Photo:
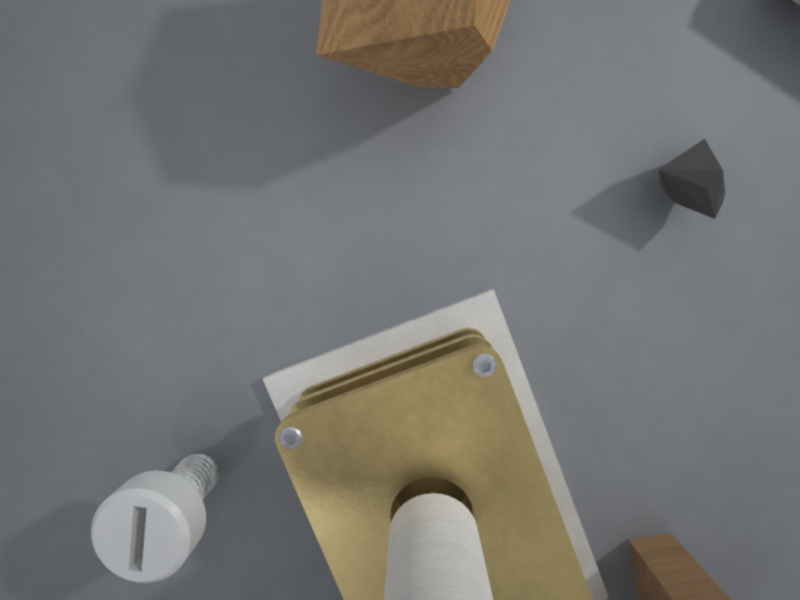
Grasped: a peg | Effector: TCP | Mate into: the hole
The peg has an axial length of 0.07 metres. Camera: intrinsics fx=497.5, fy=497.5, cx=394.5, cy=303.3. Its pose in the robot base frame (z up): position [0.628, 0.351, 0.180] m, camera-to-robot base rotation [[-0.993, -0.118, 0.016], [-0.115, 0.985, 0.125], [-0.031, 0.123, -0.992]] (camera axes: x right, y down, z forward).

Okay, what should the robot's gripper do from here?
It's lined up and straight, so guide it straight in.
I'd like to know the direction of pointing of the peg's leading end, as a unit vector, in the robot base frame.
[-0.01, 0.00, -1.00]
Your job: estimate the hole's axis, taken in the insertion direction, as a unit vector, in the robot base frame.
[0.00, 0.00, -1.00]
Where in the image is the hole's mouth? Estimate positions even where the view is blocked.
(431, 517)
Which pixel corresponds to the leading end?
(433, 531)
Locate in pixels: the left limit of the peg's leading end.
(395, 533)
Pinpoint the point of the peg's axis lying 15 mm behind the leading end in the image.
(435, 565)
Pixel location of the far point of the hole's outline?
(435, 555)
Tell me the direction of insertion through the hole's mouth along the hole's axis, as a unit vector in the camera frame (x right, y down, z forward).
[0.03, -0.12, 0.99]
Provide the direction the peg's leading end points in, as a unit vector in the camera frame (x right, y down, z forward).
[0.04, -0.12, 0.99]
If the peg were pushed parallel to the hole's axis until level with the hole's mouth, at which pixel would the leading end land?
(432, 517)
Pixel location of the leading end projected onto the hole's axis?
(433, 531)
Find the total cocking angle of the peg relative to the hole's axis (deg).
0 degrees
